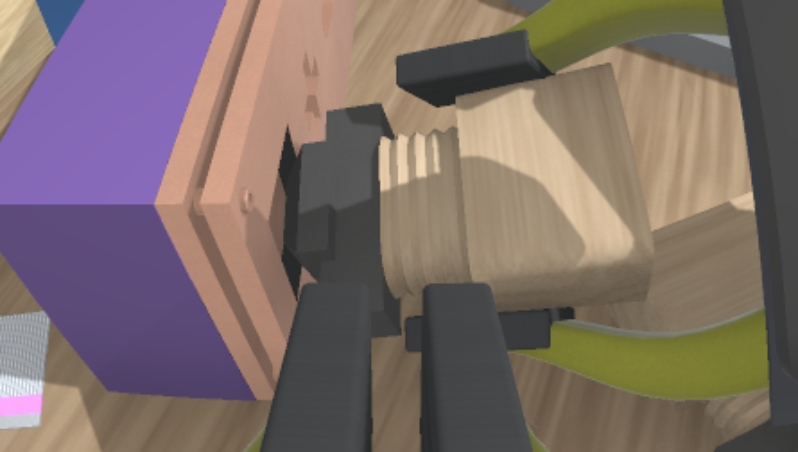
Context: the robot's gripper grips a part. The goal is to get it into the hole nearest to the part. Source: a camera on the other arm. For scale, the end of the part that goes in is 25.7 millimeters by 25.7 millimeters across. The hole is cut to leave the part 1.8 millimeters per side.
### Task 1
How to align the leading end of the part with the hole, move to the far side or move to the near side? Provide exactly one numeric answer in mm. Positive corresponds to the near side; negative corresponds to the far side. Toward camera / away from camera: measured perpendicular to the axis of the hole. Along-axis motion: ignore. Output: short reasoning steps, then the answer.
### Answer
Leading end at (296, 226), hole at (291, 214)
Gap along the axis ≈ 2.2 mm
Pushed straight in, it lands at (286, 226)
Its miss has a component of 5.3 px to the near side
Scale that way ≈ 1.05 px/mm
Offset = 5.3 / 1.05 = 5.0 mm
=> -5.0
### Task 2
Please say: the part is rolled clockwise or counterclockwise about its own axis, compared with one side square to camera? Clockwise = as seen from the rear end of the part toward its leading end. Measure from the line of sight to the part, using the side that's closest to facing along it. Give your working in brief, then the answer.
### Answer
Across its leading end, its midline runs from (294, 256) to (298, 197)
Square to the camera, that would run from (300, 259) to (292, 193)
So it's rolled about 29° clockwise
=> clockwise
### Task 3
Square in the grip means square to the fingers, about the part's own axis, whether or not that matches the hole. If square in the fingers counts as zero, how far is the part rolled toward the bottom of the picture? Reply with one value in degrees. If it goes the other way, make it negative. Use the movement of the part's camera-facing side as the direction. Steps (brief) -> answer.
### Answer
Across its leading end, its midline runs from (294, 256) to (298, 197)
Square in the fingers, that would run from (299, 259) to (294, 193)
So it's rolled about 20° toward the top of the picture
=> -20
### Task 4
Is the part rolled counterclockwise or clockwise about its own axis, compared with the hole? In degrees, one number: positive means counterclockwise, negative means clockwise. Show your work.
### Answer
Across its leading end, its midline runs from (294, 256) to (298, 197)
Matched to the hole, that would run from (292, 252) to (300, 201)
So it's rolled about 13° counterclockwise
=> 13
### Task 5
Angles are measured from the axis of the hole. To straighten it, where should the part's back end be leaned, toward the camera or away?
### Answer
It should be leaned away from the camera.
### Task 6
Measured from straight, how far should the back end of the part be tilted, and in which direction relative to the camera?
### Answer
6°, away from the camera
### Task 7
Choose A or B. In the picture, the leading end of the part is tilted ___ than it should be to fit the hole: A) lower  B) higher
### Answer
A
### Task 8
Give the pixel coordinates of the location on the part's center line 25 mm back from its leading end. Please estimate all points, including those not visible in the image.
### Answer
(407, 213)
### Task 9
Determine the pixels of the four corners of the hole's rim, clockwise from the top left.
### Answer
(287, 123), (310, 207), (296, 303), (268, 222)
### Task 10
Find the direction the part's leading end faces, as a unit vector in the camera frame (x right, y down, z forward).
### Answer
[-0.97, 0.16, 0.16]
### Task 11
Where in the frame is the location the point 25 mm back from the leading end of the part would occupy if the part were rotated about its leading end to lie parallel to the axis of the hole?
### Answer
(409, 222)
